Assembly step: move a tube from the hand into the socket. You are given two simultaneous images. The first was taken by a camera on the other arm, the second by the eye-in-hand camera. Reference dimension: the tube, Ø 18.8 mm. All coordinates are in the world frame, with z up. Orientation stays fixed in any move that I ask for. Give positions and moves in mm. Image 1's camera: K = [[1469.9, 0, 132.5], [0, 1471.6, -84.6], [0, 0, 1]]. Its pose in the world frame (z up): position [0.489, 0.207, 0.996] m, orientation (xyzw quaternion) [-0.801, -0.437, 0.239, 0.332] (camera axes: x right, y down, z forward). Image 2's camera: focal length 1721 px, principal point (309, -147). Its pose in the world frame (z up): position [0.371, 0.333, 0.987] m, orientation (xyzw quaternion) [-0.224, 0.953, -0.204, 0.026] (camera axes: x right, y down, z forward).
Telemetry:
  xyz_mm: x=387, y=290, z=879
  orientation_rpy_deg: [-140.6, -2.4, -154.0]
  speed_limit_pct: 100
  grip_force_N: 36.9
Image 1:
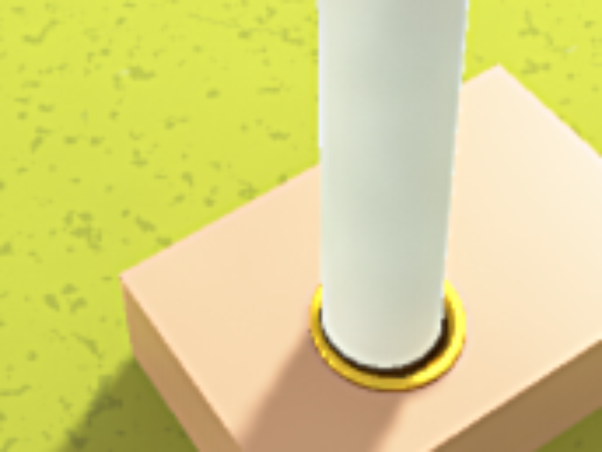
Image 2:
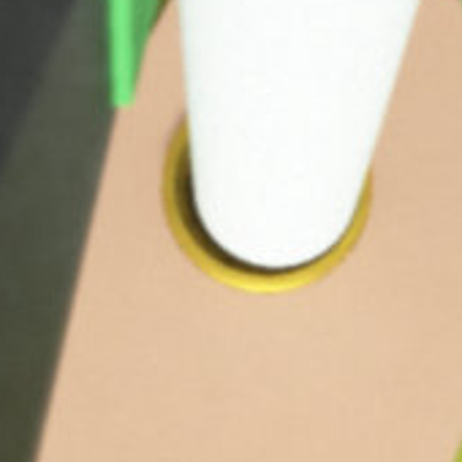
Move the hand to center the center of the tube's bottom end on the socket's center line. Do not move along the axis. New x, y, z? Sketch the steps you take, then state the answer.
Now at x=387, y=290, z=879
Move by x=1, y=0, z=0
x: 387 + 1 = 388
y: 290 + 0 = 290
z: 879 + 0 = 879
Final answer: x=388, y=290, z=879
